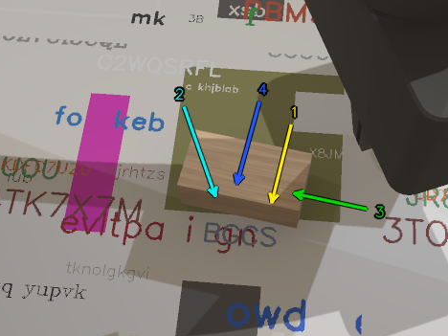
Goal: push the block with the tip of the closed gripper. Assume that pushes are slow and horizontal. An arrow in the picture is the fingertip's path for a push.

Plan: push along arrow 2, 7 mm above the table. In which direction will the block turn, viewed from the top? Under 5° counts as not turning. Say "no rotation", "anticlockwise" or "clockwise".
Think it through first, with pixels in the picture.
The push goes from [184, 107] to [215, 195].
In the picture, it goes mostly down.
The center of mass is at [245, 178]. Projected to the push's height, it's at [245, 183].
The push's line passes left of the center of mass.
Pushing down, left of the center of mass, turns it counterclockwise.
Answer: anticlockwise
